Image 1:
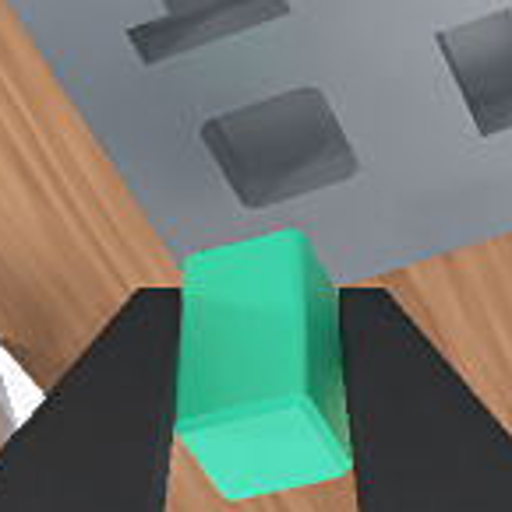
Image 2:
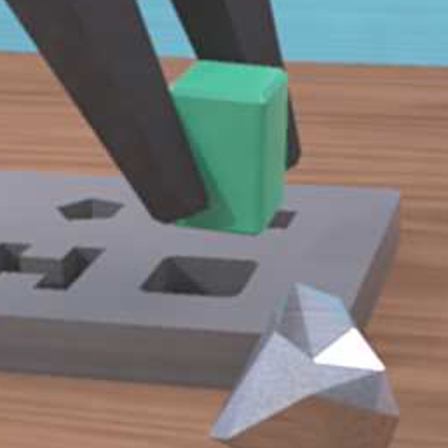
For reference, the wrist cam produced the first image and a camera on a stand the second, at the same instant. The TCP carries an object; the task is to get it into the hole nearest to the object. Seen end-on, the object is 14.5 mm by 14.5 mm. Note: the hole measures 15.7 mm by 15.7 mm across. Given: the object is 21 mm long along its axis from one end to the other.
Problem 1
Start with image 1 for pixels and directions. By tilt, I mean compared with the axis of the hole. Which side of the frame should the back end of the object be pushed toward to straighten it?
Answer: Right

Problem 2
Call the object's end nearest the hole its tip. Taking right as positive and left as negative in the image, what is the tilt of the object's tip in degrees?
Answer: 2°

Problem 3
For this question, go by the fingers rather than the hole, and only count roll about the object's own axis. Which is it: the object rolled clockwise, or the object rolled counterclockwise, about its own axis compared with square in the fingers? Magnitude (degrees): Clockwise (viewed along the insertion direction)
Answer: counterclockwise, 22°

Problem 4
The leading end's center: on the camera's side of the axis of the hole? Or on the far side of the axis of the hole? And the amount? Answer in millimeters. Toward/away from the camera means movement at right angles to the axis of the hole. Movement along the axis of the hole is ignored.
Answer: far side, 7.4 mm

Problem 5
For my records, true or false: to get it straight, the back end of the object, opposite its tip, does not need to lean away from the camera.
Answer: True

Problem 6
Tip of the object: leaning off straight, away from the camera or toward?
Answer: Toward
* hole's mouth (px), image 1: (280, 149)
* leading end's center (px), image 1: (262, 275)
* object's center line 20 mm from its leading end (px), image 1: (262, 446)
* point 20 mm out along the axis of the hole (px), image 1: (288, 283)
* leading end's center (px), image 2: (226, 214)
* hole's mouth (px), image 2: (200, 275)
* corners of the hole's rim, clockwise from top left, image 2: (165, 255), (261, 260), (237, 298), (135, 291)
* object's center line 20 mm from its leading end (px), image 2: (228, 83)
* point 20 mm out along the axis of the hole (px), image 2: (195, 150)
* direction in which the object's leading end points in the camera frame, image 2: [-0.02, 0.92, 0.40]
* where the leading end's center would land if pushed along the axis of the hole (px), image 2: (229, 291)
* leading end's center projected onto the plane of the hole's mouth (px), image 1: (259, 195)

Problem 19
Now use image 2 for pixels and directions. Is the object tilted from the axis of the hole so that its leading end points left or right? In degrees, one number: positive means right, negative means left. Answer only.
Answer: -3
